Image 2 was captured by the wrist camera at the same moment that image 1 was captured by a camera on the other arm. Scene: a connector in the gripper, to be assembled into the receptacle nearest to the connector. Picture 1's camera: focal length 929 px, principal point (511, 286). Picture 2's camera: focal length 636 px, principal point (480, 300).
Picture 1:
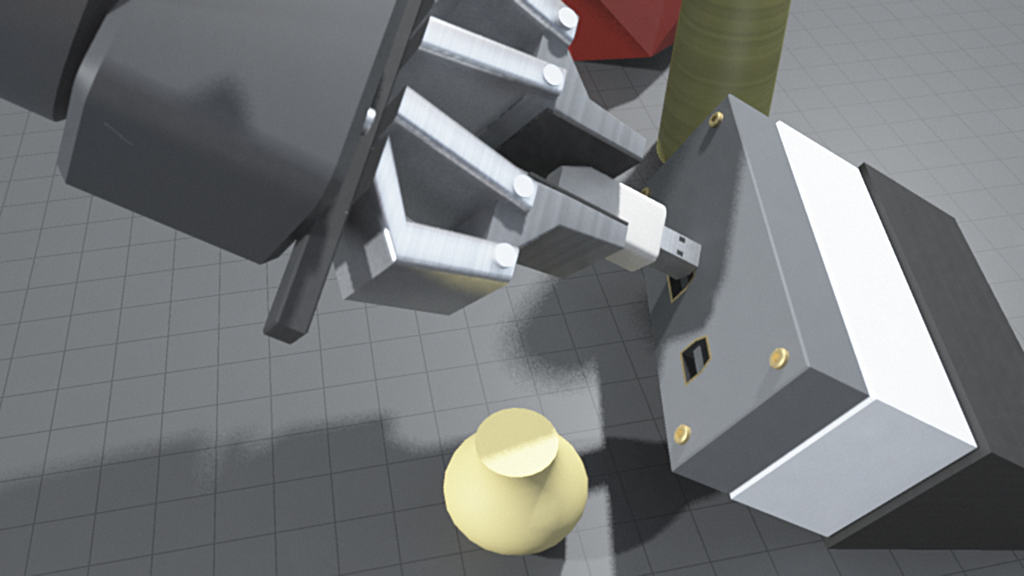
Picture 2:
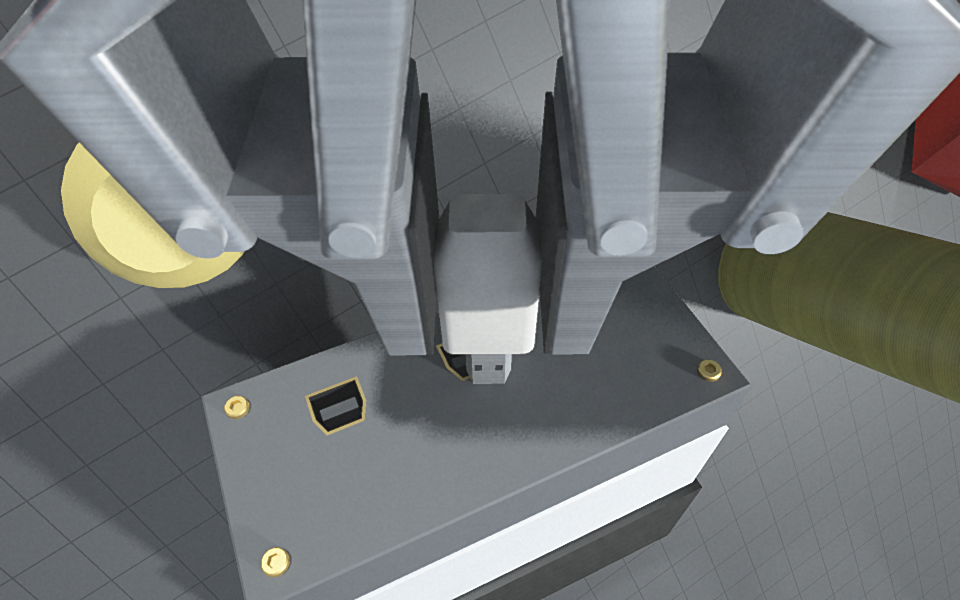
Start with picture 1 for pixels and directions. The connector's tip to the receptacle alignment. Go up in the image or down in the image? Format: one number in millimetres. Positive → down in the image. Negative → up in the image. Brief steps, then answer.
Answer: Tip at (690, 260), receptacle at (681, 277)
Gap along the axis ≈ 0.2 mm
Pushed straight in, it lands at (690, 261)
Its miss has a component of 18.8 px up in the image
Scale that way ≈ 4.31 px/mm
Offset = 18.8 / 4.31 = 4.4 mm
Answer: +4.4
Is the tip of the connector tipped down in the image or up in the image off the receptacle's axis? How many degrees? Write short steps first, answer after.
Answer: Tip at (690, 260)
10 mm back along its center line: (656, 243)
If it were straight, that would be at (656, 243)
The difference has a component of 0.0 px down in the image
At about 4.4 px/mm, that's 0.0 / 4.4 = 0.0 mm
Its rear end leans asin(0.0 / 10) = 0° that way
Answer: 0°
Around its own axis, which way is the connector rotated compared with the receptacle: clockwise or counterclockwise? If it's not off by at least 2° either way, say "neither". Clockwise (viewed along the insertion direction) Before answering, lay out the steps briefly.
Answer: Across its tip, its midline runs from (687, 275) to (692, 245)
Matched to the receptacle, that would run from (692, 272) to (687, 249)
So it's rolled about 25° clockwise
Answer: Clockwise
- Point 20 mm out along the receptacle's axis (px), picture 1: (612, 242)
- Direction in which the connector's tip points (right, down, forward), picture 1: [0.84, 0.38, 0.37]
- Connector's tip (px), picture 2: (488, 366)
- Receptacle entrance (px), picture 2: (469, 355)
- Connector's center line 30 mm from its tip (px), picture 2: (487, 258)
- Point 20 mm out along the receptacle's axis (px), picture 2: (465, 288)
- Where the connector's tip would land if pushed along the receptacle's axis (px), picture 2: (488, 367)
